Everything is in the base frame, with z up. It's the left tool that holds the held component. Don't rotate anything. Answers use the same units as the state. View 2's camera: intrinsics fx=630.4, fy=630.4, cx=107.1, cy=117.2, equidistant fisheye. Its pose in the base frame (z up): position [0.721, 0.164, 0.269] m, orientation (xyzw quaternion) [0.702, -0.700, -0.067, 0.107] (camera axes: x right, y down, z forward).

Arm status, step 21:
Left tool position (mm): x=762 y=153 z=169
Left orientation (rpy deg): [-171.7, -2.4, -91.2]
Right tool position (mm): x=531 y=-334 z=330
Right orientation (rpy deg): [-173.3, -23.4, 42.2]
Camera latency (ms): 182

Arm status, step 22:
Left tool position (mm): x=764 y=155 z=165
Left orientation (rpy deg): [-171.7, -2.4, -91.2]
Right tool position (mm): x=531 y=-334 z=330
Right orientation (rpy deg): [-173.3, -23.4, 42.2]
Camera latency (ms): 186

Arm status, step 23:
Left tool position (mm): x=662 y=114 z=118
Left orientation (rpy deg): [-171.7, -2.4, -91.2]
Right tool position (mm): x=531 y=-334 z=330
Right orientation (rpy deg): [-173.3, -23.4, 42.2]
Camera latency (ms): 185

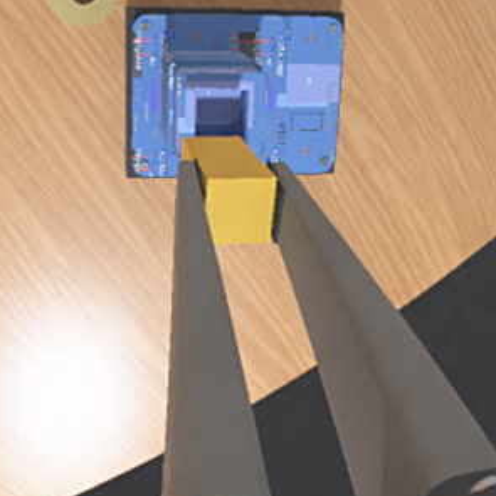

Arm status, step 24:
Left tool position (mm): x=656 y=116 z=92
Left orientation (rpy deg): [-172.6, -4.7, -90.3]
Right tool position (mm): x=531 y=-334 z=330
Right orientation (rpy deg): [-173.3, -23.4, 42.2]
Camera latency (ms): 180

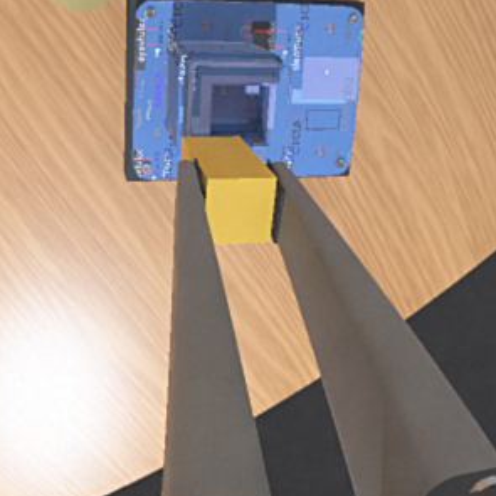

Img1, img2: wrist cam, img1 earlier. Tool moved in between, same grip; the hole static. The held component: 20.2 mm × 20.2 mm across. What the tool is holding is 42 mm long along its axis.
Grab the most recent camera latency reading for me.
180 ms
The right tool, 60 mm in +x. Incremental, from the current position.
x=60 y=0 z=0
